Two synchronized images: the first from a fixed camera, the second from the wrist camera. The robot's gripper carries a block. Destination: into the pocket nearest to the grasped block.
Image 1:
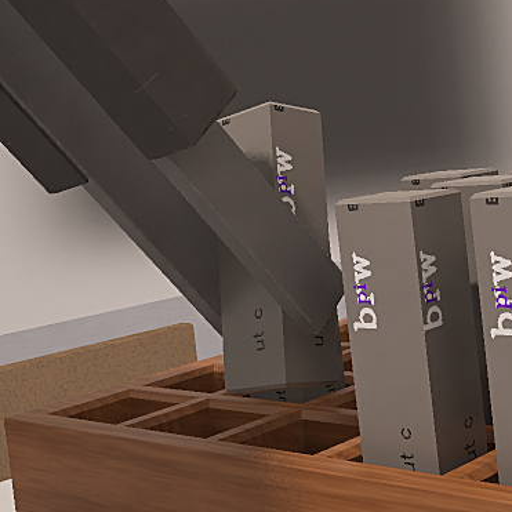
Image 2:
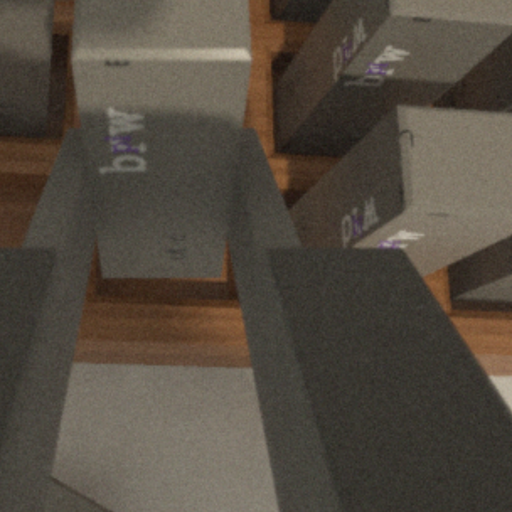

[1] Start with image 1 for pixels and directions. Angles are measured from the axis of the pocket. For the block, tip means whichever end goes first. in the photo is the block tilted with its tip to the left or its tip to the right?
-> left
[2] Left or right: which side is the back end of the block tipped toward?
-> Right
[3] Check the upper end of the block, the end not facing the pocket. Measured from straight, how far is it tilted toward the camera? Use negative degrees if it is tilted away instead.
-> -14°
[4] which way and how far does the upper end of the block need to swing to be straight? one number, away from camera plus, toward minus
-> -14°
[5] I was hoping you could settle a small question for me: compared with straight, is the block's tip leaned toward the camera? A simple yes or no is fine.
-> Yes
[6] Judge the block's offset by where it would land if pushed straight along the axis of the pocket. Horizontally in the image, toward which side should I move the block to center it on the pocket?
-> The right.
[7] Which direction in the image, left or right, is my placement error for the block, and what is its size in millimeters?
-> Left, 4.8 mm
